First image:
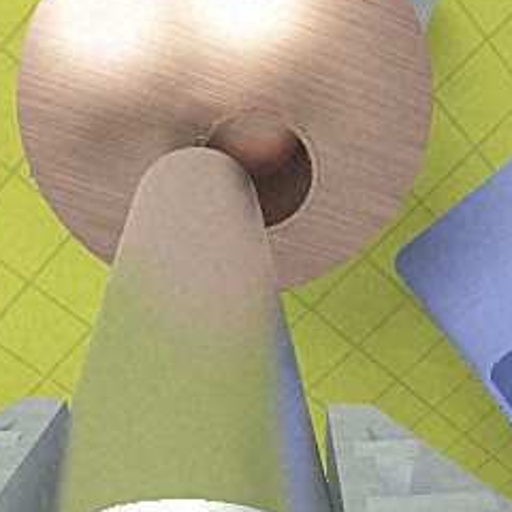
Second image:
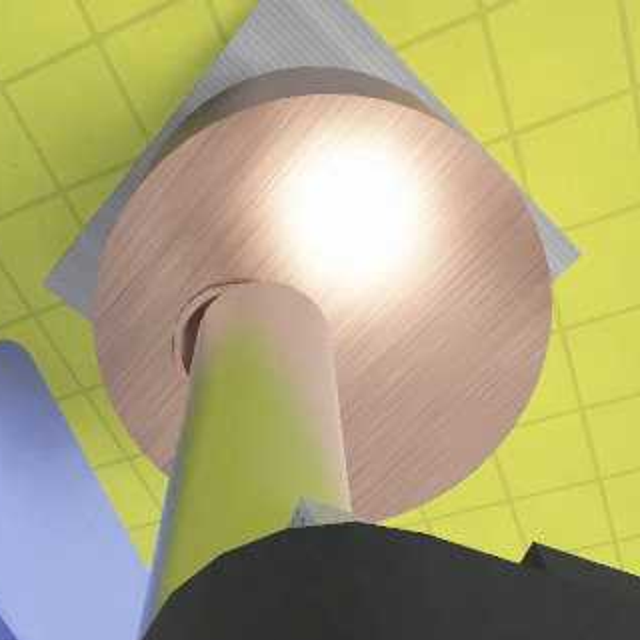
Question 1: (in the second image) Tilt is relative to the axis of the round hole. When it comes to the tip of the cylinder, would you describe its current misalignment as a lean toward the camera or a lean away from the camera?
Toward
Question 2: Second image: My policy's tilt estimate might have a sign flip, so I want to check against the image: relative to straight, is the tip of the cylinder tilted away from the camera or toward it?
The tip is tilted toward the camera.
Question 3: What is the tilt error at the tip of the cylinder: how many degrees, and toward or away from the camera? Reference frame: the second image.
3° toward the camera
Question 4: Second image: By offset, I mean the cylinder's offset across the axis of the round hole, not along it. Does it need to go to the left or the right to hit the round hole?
left
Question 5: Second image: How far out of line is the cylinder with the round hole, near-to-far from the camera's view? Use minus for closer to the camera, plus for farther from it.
-12 mm
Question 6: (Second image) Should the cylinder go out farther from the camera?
Yes
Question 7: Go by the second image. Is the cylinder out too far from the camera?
No
